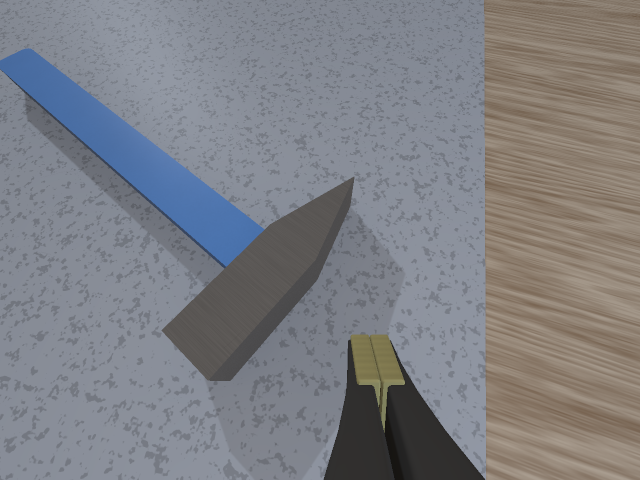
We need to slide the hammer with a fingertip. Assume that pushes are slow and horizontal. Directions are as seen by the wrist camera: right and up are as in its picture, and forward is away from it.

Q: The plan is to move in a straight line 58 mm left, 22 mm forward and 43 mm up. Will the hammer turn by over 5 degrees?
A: No.
